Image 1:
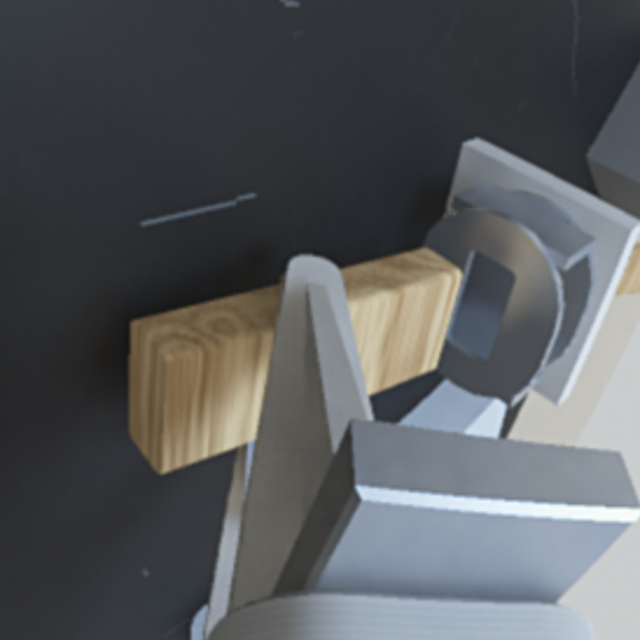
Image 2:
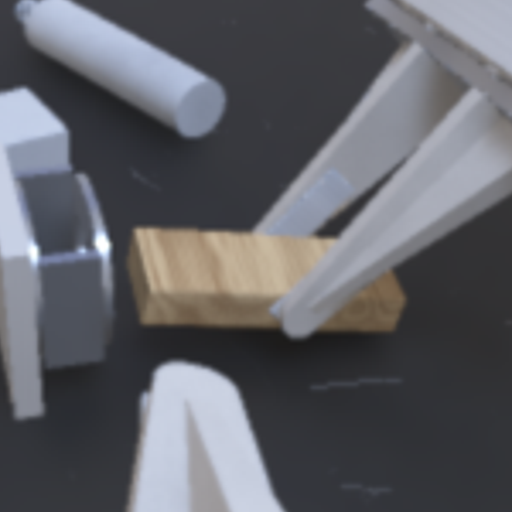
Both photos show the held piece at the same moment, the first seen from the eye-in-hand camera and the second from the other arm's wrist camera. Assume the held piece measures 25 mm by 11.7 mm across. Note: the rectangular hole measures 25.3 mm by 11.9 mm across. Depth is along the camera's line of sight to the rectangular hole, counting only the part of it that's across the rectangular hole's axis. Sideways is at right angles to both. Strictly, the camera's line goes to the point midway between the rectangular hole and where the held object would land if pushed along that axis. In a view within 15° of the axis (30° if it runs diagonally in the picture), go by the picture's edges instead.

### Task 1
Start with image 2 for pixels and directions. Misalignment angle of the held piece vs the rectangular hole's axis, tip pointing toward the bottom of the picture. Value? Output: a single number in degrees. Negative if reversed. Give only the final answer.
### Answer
-9
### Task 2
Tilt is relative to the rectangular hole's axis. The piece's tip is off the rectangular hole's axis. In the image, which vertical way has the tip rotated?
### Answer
Up
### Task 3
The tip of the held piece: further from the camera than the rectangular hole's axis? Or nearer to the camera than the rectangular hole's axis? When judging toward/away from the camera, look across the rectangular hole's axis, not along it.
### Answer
Further
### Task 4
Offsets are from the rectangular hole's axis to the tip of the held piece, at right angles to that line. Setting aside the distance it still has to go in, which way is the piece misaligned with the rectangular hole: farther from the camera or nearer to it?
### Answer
Farther
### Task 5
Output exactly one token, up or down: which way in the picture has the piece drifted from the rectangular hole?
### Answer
down
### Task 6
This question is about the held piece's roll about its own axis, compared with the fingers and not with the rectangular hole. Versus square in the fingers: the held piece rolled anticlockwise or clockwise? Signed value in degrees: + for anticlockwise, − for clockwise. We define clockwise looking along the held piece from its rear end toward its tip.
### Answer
+10
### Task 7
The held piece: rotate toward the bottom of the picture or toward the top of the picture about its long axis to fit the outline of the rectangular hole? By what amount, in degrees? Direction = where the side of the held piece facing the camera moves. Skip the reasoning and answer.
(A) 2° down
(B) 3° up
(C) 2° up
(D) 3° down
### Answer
B
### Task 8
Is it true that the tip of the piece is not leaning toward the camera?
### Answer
No
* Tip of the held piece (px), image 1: (428, 309)
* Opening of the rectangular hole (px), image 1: (479, 308)
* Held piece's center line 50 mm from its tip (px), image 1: (224, 376)
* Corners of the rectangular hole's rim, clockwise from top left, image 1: (471, 247), (517, 274), (485, 366), (443, 339)
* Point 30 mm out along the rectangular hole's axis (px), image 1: (392, 365)
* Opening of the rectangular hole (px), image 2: (94, 258)
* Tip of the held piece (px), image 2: (138, 275)
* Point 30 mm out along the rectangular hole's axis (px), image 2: (216, 243)
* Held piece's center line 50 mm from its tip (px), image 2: (330, 282)
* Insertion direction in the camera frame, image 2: [-0.96, 0.16, -0.22]
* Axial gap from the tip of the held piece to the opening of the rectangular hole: 11 mm
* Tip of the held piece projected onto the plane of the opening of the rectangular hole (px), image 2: (95, 280)
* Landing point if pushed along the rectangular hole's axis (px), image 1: (457, 292)
